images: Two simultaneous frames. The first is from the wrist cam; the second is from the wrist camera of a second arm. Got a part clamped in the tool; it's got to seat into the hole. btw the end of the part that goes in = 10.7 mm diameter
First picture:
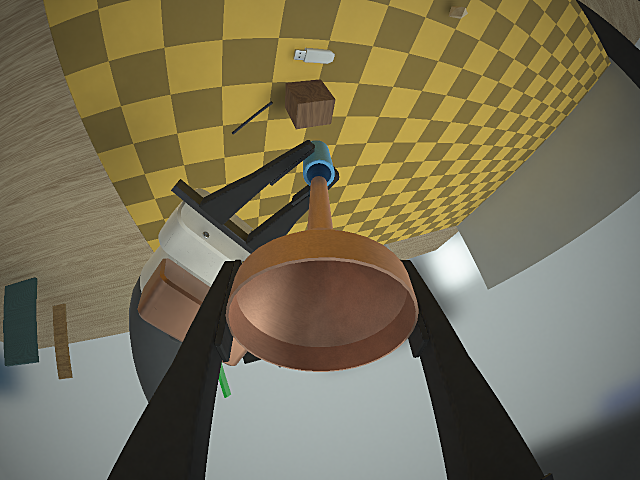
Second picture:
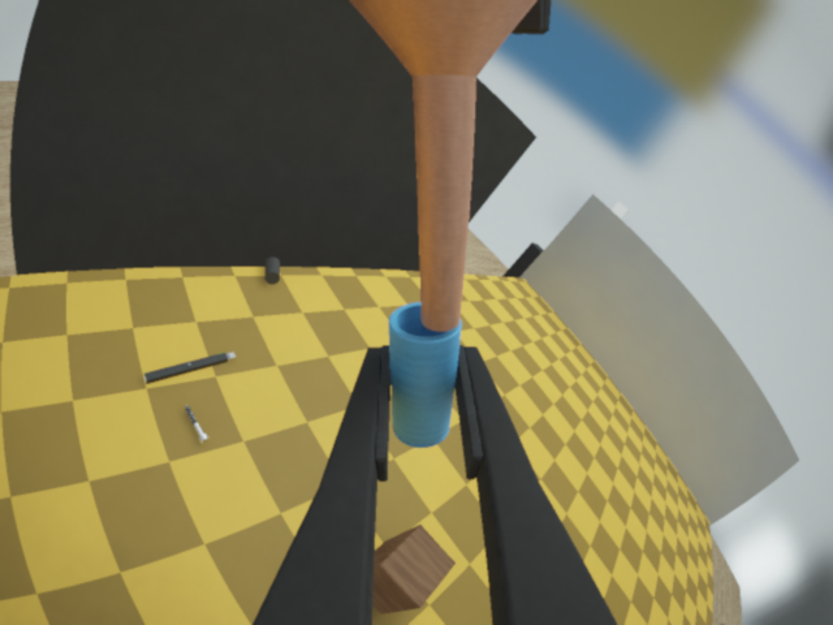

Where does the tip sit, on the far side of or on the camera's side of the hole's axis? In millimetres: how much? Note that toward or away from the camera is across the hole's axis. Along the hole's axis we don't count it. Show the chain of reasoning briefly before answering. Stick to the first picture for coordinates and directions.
The first picture: tip at (318, 183), hole at (318, 174)
The second picture: tip at (440, 320), hole at (425, 319)
Let g be the gap along the axis, d the offset away from the first picture's camera, and s the offset to the right in the first picture
s ≈ -0.6 mm
In the first picture it looks 4.7 mm out along the axis: 0.4 g + 0.92 d = 4.7
In the second picture it looks 0.1 mm out along the axis: 0.84 g - 0.28 d + 0.47 s = 0.1
Solving: g = 1.9 mm, d = 4.3 mm
Answer: Far side, 4.3 mm
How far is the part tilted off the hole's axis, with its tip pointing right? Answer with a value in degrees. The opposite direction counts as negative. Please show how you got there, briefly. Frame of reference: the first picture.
Tip at (318, 183)
50 mm back along its center line: (320, 239)
If it were straight, that would be at (324, 238)
The difference has a component of 4.3 px left
At about 2.59 px/mm, that's 4.3 / 2.59 = 1.7 mm
Its back end leans asin(1.7 / 50) = 2° that way, so its tip points right
Answer: 2
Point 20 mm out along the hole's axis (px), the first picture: (320, 191)
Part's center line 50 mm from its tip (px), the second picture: (444, 75)
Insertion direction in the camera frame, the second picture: [0.01, 0.83, 0.56]
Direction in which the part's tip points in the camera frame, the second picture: [0.03, 0.81, 0.58]
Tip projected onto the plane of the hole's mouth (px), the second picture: (440, 327)
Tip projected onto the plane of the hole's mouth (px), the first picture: (318, 181)
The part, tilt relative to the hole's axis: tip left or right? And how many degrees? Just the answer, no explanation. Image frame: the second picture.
Right, 1 degree
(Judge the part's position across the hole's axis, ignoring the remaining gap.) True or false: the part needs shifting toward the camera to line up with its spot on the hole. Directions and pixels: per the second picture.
False
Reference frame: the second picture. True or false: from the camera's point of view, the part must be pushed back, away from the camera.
True
